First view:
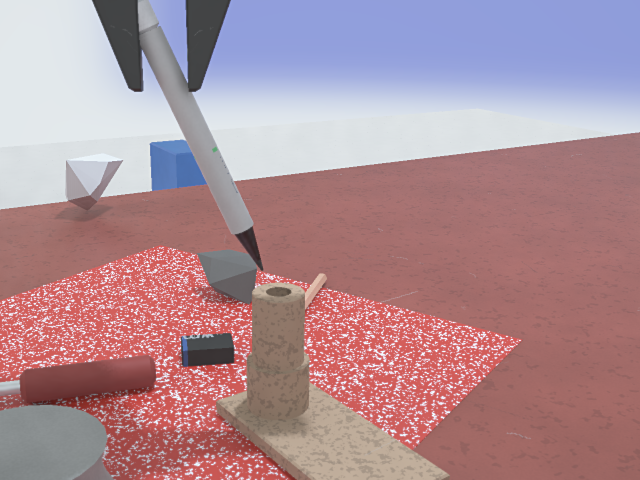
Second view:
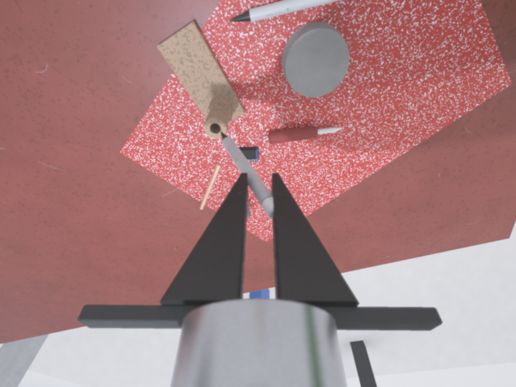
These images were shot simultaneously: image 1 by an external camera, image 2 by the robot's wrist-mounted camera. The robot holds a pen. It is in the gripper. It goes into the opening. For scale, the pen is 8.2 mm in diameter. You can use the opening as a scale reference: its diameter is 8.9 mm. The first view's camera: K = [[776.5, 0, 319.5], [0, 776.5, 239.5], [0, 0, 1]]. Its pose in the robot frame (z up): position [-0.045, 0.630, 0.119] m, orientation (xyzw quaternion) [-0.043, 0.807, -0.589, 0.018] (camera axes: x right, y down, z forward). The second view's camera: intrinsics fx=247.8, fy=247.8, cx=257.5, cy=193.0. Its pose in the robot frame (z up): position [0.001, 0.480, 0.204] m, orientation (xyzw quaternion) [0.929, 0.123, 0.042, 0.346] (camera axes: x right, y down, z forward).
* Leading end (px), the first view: (262, 270)
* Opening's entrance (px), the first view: (278, 291)
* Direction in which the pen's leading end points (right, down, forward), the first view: [0.38, 0.86, 0.33]
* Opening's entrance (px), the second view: (215, 128)
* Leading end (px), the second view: (221, 132)
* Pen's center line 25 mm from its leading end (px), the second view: (231, 147)
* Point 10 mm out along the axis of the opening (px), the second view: (213, 134)
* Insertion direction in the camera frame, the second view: [0.01, -0.65, 0.76]
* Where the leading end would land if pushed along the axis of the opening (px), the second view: (222, 127)
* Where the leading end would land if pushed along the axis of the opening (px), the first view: (262, 293)

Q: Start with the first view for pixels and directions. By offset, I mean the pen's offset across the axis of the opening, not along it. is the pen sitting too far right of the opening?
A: no

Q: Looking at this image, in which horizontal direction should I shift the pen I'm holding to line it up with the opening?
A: To the right.

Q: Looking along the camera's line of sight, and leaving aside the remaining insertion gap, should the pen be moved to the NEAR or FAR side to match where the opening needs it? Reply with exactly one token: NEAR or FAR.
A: FAR

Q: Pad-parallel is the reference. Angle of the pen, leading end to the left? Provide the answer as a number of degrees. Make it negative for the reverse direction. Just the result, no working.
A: -24

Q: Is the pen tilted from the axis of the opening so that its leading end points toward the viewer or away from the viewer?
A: Away

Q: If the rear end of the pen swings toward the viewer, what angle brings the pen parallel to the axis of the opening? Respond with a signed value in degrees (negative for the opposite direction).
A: -2

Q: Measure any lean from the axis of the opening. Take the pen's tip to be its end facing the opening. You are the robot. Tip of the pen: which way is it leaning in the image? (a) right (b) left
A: a

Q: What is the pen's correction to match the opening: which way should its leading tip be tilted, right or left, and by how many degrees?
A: Left, 24 degrees

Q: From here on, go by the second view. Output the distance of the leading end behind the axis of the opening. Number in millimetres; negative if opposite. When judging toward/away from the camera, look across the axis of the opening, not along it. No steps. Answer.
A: -3.2

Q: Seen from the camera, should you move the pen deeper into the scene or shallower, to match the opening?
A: Deeper
